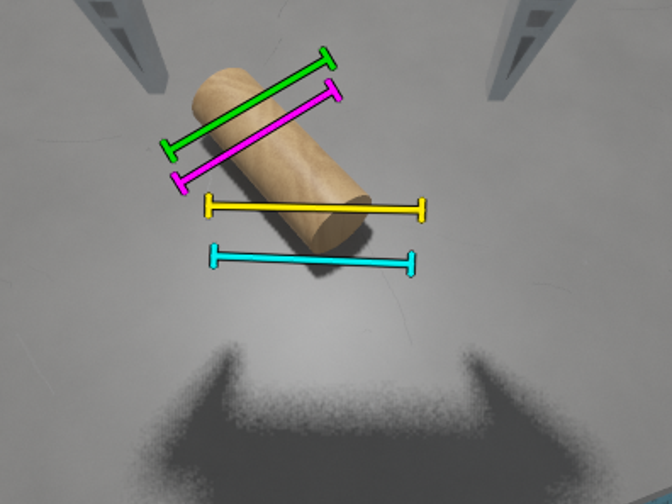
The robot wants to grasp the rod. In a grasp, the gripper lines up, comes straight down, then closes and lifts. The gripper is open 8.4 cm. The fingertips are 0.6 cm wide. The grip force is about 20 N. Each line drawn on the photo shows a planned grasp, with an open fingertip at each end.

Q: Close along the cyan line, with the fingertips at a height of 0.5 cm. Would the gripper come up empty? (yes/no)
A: yes
